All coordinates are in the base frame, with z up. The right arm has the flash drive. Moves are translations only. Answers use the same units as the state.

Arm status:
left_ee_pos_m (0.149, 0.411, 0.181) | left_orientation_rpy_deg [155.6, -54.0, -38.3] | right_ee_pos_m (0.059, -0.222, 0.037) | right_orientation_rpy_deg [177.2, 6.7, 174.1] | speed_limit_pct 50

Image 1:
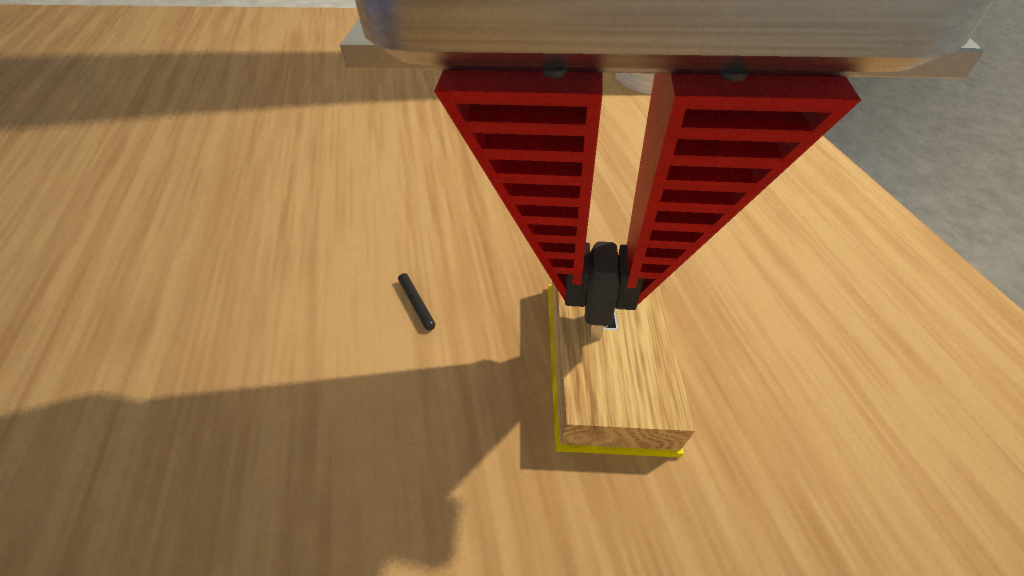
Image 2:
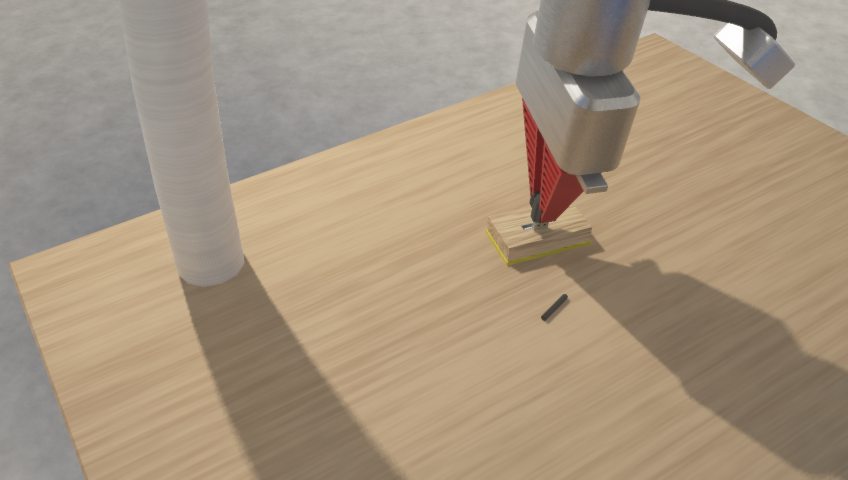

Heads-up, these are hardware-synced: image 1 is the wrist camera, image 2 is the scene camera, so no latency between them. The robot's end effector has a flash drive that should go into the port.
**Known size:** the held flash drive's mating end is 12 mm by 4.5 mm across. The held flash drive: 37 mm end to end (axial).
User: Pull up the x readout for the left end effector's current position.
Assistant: 0.149
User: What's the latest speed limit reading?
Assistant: 50%
